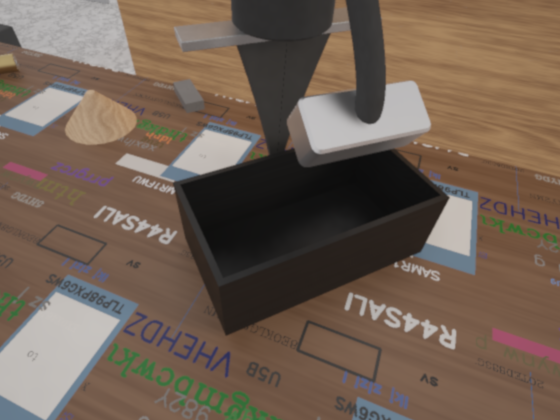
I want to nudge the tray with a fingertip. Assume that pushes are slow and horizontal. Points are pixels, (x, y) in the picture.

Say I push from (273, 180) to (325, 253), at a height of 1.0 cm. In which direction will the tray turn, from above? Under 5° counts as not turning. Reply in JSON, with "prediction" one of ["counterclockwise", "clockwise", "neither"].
{"prediction": "clockwise"}
